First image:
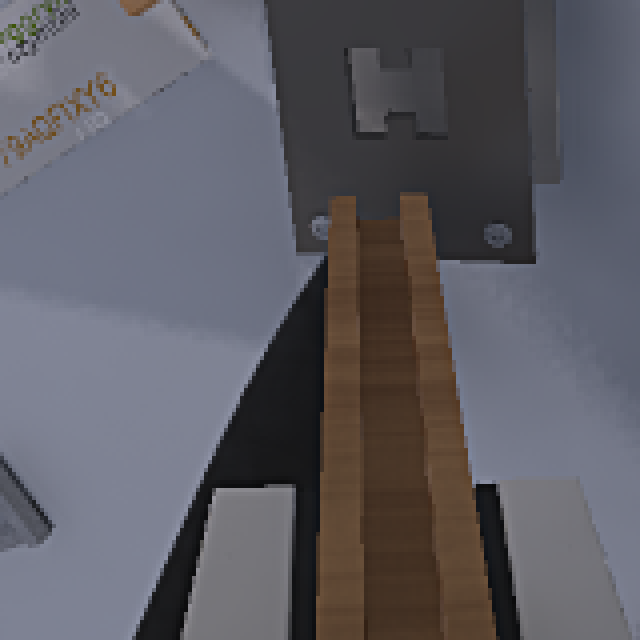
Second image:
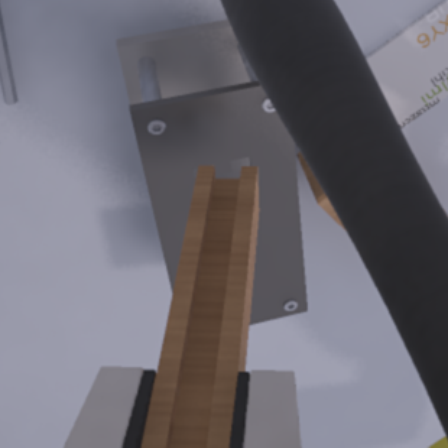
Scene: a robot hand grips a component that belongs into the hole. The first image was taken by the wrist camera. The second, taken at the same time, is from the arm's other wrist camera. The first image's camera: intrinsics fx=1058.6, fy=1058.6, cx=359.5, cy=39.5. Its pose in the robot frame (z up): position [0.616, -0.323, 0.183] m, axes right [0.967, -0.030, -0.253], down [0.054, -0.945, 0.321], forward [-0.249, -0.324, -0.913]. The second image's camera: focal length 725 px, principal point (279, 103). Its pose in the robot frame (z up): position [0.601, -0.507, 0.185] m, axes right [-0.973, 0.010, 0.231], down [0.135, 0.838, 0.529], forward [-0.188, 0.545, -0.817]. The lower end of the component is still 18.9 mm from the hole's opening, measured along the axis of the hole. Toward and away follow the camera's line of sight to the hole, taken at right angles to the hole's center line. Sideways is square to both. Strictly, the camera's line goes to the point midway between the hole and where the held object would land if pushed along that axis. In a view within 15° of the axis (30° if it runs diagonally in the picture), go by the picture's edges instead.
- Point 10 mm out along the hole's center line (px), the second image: (232, 209)
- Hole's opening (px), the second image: (225, 184)

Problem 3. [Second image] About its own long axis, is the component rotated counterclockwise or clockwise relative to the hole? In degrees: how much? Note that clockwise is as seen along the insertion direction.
Clockwise, 3.9°

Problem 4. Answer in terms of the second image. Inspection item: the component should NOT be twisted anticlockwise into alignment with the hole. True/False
False
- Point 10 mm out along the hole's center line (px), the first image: (381, 119)
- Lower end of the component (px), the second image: (229, 188)
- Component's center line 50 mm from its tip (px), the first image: (394, 494)

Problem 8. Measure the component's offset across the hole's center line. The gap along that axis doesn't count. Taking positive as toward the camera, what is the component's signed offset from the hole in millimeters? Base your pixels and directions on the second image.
+14.4 mm
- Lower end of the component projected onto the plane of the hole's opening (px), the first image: (407, 179)
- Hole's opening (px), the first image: (396, 94)

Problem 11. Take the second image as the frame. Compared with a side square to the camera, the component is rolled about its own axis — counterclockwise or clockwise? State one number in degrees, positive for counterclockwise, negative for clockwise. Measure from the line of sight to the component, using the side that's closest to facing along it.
+8.8
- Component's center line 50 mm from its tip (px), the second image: (203, 373)
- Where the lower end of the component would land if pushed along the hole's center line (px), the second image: (216, 142)
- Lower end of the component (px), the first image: (379, 238)
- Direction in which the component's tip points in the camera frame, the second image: [0.03, -0.55, 0.83]

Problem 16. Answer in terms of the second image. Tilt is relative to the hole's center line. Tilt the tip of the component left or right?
Left

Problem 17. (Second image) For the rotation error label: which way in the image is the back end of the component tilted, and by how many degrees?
Left, 15.2°

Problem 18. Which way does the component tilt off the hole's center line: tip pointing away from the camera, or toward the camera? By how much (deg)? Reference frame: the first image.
Away, 7.4°

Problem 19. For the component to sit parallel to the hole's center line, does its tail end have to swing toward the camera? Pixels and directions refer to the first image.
No
